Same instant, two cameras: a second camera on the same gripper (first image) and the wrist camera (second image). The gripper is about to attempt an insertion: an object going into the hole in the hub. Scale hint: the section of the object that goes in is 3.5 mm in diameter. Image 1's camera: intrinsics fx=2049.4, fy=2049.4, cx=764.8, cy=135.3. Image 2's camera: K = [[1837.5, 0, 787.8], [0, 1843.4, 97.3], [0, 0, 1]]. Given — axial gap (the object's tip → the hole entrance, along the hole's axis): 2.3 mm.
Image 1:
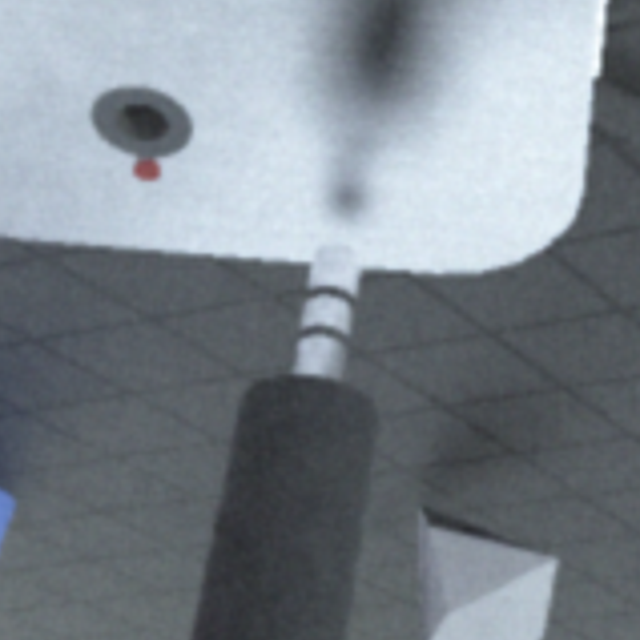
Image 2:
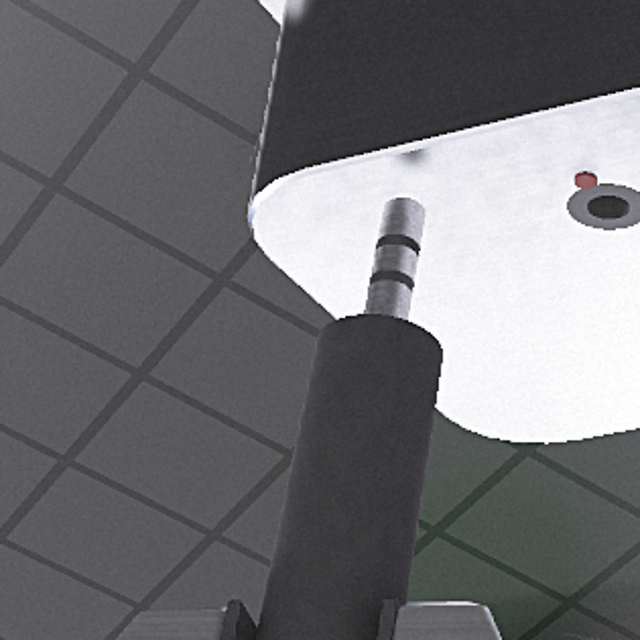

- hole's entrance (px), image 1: (142, 122)
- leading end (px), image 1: (338, 253)
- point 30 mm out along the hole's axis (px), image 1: (35, 466)
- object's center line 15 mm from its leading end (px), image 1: (308, 425)
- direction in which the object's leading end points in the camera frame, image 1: [0.00, -0.75, 0.66]
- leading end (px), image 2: (405, 205)
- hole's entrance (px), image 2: (608, 206)
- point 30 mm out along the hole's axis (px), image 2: (596, 539)
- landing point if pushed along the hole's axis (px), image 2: (408, 182)
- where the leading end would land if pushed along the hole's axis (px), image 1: (343, 230)
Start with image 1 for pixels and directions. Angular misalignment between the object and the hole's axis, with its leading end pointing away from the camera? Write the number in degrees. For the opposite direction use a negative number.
-4.5
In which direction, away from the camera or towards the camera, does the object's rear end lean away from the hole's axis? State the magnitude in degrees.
away, 4.5 degrees
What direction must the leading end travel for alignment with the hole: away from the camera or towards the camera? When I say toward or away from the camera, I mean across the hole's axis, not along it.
towards
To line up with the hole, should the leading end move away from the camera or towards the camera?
towards
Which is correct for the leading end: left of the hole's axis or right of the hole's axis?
right
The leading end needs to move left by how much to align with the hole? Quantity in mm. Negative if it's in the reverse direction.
16
